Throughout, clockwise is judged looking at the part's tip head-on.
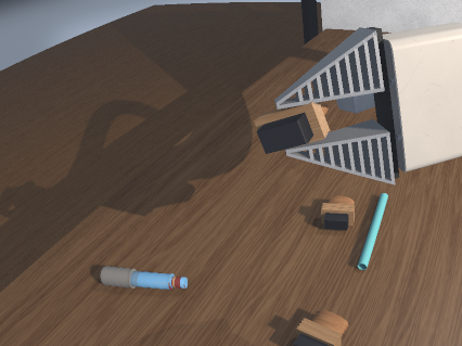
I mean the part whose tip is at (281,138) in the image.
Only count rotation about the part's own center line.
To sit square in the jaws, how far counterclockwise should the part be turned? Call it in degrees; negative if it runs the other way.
-11
